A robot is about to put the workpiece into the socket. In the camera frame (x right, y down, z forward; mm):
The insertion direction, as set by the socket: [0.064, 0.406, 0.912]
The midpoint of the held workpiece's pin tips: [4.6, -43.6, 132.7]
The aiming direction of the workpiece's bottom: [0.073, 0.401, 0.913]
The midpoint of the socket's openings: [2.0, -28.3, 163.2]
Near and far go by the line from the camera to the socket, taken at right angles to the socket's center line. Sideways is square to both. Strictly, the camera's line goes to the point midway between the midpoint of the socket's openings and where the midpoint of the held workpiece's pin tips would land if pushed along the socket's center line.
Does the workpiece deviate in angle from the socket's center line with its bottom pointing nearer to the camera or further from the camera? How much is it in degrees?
0 deg
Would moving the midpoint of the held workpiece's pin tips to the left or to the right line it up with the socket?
left
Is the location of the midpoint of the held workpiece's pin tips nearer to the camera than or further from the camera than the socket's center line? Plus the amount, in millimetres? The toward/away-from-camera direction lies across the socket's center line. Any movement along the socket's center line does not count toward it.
further, 1.3 mm
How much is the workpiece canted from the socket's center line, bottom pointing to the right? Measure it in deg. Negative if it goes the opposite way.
+1
